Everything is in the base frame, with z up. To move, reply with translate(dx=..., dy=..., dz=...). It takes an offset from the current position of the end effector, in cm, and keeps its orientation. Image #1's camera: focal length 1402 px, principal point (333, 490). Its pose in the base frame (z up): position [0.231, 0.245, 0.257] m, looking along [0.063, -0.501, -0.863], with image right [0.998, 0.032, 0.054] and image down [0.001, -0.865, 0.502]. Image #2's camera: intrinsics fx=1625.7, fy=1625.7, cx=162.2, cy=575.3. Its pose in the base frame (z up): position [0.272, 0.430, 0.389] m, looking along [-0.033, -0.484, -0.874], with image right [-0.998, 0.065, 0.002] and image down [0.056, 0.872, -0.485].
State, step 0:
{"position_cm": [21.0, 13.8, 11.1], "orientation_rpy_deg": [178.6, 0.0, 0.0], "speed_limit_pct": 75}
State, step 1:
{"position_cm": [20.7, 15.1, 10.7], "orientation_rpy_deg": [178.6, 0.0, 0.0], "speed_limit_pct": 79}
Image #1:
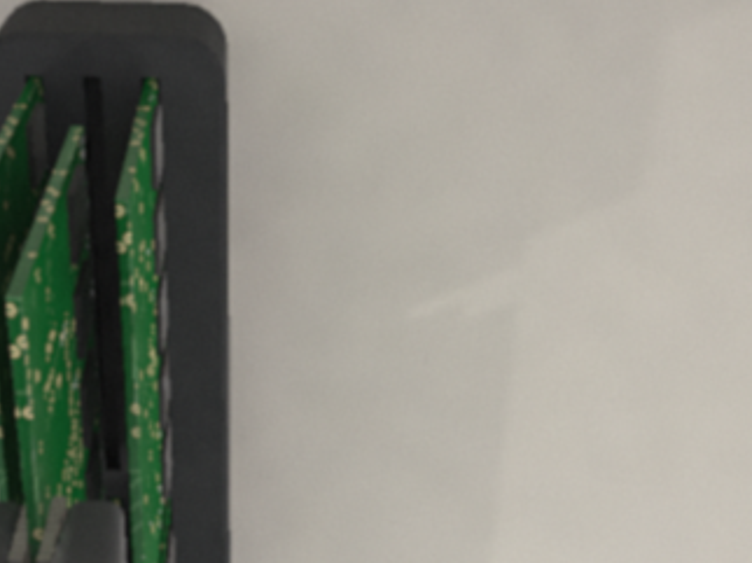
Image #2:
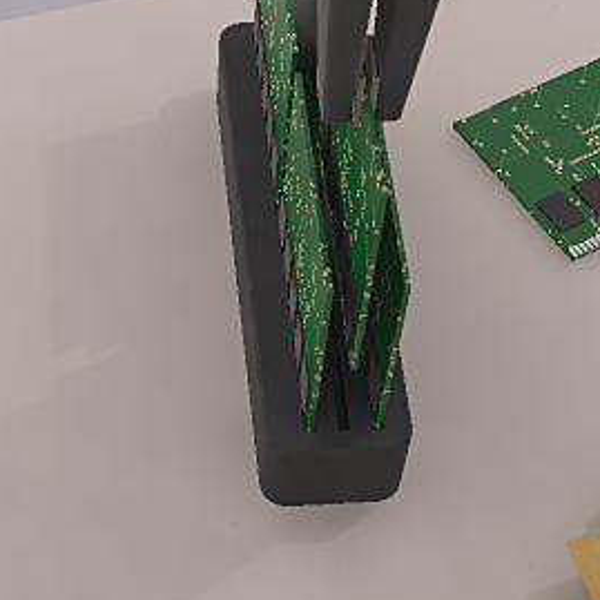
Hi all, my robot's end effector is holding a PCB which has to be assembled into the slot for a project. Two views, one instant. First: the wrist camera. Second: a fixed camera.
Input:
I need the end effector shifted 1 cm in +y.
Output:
translate(dx=0.0, dy=1.0, dz=0.0)
